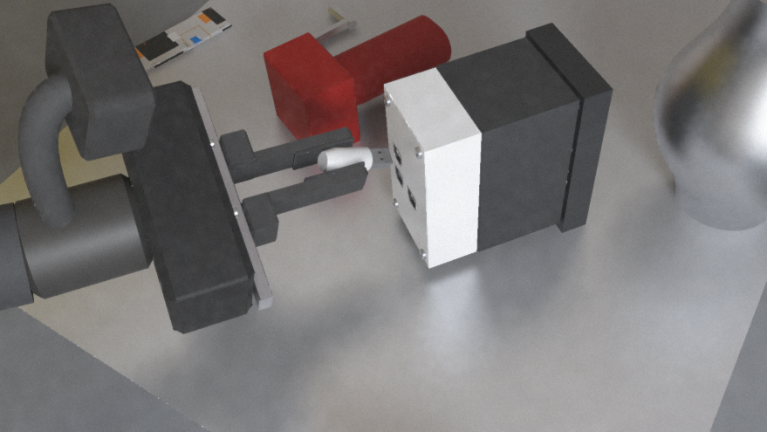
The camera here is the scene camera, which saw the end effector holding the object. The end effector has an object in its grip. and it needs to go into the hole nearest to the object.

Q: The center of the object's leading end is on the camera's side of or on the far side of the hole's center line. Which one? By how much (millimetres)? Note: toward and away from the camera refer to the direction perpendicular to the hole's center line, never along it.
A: 0 mm
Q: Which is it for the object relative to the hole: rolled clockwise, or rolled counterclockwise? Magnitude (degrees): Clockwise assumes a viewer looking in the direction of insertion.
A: Can't tell exactly from this view: somewhere between 34° clockwise and 6° clockwise. I'd look again from closer, or from another side.
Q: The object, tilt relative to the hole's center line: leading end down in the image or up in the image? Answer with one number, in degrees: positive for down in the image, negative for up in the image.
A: 14
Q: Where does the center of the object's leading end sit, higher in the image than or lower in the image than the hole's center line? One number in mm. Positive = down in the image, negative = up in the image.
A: 0
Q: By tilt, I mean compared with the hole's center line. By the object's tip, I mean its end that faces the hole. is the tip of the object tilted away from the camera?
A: yes
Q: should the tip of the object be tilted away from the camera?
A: no
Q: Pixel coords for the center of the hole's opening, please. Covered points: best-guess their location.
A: (397, 155)
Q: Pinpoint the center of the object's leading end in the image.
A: (387, 159)
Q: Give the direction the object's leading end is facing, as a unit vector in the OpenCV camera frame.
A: [0.88, -0.04, 0.47]
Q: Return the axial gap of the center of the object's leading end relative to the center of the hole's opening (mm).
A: 5 mm
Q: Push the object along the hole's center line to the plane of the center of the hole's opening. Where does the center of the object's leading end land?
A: (397, 155)
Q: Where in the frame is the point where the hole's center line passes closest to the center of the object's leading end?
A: (387, 158)
